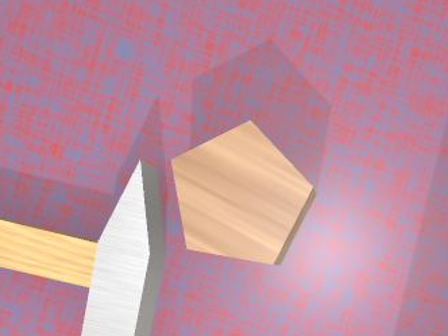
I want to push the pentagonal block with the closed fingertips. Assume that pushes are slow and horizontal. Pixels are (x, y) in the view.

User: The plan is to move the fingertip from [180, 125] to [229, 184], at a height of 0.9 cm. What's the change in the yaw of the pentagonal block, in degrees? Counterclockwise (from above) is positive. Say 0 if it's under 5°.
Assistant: 0
